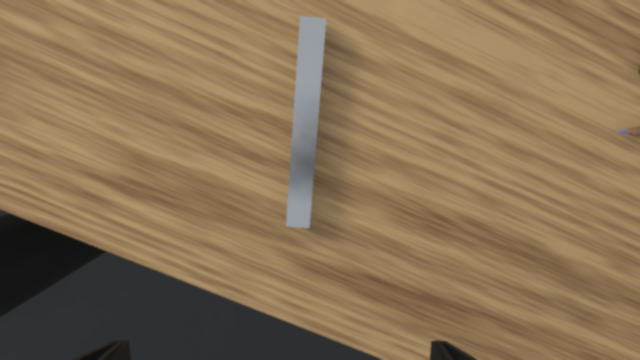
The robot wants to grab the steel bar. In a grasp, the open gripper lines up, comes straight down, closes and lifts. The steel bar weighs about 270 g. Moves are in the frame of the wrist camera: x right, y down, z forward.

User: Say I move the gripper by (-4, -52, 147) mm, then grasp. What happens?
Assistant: It's held firmly, and lifts cleanly.

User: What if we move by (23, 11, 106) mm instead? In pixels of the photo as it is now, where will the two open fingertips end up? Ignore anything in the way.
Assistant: (267, 276) and (408, 277)

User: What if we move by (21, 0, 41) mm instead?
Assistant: (239, 298) and (448, 298)

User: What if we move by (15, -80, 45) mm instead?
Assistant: (226, 107) and (428, 109)

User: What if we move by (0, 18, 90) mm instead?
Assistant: (223, 299) and (376, 299)
